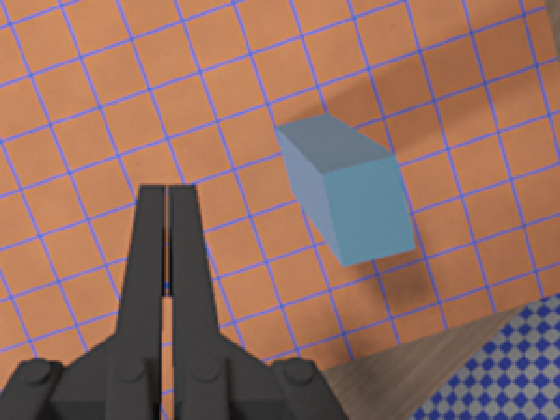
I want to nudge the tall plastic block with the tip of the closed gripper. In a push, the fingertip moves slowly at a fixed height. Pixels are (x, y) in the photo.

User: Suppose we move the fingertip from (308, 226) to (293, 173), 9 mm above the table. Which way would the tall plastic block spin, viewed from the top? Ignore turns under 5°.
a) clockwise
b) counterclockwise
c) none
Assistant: a

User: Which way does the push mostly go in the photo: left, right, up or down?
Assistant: up
